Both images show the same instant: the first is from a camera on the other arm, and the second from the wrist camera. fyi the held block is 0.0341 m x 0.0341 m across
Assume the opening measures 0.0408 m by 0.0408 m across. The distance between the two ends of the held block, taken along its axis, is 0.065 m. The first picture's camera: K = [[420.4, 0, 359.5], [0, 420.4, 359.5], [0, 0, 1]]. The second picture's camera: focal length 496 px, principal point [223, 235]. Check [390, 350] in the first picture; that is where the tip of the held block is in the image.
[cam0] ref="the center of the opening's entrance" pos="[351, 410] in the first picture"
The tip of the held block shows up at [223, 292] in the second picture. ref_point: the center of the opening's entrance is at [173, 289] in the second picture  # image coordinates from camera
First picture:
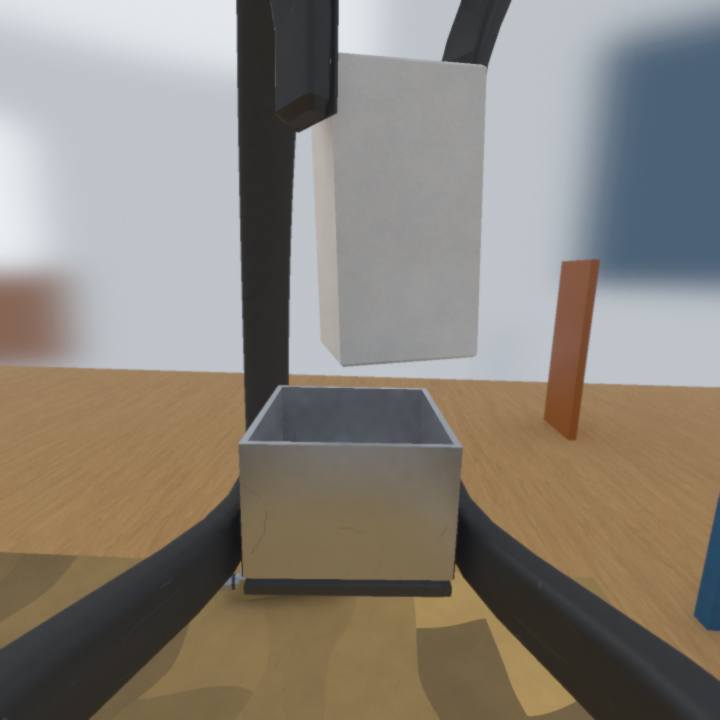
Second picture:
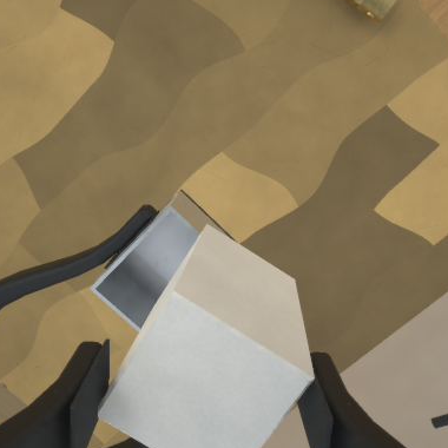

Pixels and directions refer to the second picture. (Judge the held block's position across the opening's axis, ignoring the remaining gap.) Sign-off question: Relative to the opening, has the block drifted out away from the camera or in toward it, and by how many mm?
In toward the camera, 8.0 mm
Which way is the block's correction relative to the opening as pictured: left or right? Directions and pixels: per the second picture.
Left
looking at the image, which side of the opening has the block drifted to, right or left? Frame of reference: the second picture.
right
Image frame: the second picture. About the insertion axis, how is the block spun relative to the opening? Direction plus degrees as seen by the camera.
CCW 12°
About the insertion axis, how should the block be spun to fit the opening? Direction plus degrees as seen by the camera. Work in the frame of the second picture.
CW 12°
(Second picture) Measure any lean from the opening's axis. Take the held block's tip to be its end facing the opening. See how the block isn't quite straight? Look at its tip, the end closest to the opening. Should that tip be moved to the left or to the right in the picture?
Left
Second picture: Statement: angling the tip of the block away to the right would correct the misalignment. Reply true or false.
false
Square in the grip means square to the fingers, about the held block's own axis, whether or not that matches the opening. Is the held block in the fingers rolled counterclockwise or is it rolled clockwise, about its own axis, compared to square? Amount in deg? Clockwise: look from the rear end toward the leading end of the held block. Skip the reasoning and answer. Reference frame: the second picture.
Clockwise, 29°
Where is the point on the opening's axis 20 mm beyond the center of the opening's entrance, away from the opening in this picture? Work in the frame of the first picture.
[353, 329]
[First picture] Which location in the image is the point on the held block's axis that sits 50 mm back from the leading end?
[388, 155]
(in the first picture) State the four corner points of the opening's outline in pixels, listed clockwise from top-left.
[282, 386], [421, 389], [453, 444], [247, 441]
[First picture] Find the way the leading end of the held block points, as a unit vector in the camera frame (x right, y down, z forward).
[0.02, 0.98, 0.21]
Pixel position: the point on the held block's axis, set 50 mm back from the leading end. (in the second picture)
[207, 364]
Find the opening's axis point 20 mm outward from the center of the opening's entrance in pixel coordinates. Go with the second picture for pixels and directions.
[165, 311]
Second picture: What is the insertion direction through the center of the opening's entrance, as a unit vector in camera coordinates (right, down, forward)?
[0.03, -0.26, 0.96]
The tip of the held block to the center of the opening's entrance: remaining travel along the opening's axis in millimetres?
12.4 mm
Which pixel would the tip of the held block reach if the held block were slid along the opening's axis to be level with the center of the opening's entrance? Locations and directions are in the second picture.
[224, 279]
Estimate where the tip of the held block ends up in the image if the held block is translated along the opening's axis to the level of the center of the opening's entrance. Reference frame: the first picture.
[388, 393]
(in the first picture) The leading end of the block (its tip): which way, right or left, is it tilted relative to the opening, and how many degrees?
Right, 3°
